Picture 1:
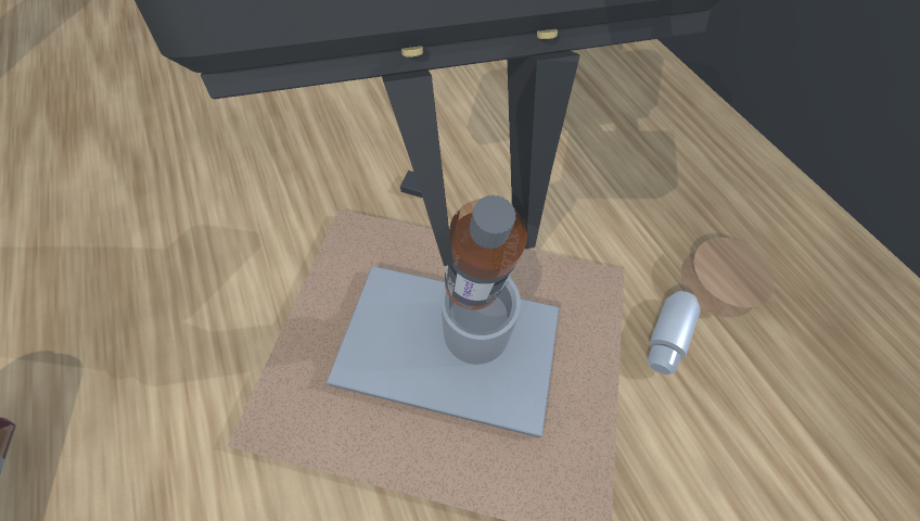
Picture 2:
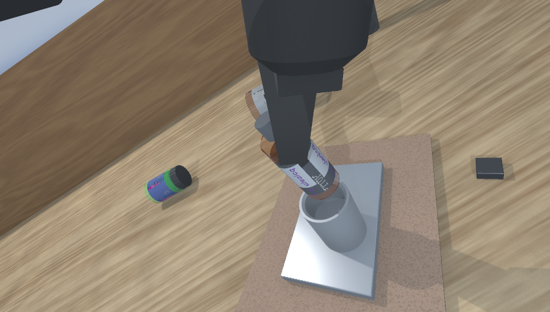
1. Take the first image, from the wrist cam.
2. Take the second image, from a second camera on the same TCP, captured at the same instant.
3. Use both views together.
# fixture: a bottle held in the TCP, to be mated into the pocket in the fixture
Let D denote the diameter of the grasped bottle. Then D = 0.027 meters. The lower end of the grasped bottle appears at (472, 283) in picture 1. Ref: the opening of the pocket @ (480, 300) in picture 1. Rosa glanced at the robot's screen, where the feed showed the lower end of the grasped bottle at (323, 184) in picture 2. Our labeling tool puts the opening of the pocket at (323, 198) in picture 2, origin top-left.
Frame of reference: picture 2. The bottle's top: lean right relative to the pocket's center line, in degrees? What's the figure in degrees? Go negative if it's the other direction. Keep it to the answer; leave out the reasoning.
-8
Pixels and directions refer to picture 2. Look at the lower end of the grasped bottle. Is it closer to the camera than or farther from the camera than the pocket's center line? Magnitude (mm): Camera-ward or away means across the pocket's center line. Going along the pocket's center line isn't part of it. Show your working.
Picture 2: leading end at (323, 184), pocket at (323, 198)
Picture 1: leading end at (472, 283), pocket at (480, 300)
Let g be the gap along the axis, d the offset away from picture 2's camera, and s the offset to the right in picture 2
s ≈ 5.9 mm
In picture 2 it looks 8.2 mm out along the axis: 0.65 g + 0.76 d - 0.02 s = 8.2
In picture 1 it looks 7.6 mm out along the axis: 0.38 g - 0.5 d + 0.78 s = 7.6
Solving: g = 10.5 mm, d = 2.0 mm
=> Farther, 2.0 mm
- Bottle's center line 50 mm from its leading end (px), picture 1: (485, 241)
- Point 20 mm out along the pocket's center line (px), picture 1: (483, 283)
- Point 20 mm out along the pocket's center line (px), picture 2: (312, 182)
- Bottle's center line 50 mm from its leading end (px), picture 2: (285, 142)
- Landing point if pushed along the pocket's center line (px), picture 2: (328, 192)
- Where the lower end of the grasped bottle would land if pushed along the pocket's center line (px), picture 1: (472, 292)
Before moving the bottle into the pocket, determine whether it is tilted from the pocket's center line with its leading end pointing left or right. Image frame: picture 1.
Left
